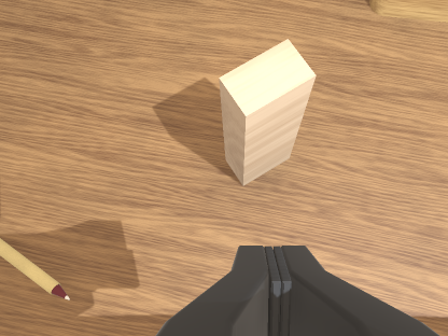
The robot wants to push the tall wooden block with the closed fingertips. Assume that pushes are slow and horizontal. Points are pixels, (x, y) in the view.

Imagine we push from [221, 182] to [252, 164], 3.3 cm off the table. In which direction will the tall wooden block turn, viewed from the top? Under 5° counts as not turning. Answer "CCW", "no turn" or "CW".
CCW
